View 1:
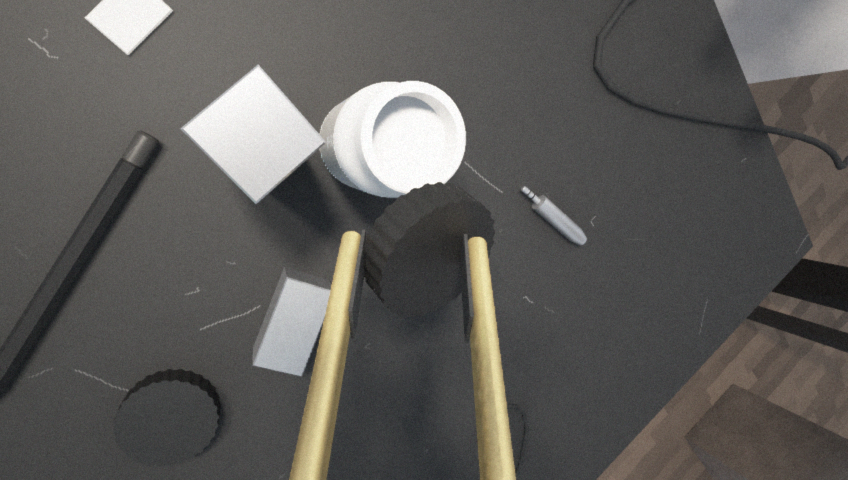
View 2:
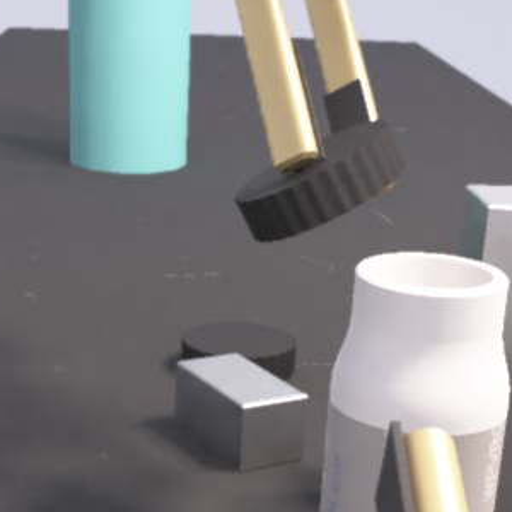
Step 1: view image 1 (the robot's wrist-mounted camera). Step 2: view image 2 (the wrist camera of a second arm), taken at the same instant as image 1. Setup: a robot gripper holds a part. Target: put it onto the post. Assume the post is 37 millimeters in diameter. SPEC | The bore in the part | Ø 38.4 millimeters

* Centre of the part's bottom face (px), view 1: (419, 241)
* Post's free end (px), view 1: (416, 138)
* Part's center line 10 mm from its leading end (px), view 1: (437, 259)
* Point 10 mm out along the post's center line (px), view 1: (426, 137)
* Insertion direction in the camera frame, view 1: [-0.33, -0.17, 0.93]
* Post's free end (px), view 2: (431, 272)
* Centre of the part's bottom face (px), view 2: (329, 200)
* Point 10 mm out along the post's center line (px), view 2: (436, 232)
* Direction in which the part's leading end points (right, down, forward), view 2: [0.46, 0.83, 0.31]
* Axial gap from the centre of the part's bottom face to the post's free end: 12 mm
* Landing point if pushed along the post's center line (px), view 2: (325, 245)
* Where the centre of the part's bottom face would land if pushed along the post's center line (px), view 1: (408, 235)
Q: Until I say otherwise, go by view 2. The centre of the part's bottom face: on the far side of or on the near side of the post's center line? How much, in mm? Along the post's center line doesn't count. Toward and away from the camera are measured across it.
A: Far side, 19 mm
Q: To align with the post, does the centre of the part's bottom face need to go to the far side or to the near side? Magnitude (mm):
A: Near side, 19 mm
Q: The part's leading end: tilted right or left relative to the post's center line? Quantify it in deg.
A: Right, 30°
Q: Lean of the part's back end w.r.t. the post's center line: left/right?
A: Left
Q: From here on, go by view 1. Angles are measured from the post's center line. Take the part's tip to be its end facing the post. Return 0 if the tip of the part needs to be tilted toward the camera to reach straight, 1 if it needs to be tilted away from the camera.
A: 1
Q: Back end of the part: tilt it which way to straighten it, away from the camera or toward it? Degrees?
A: Toward the camera, 23°
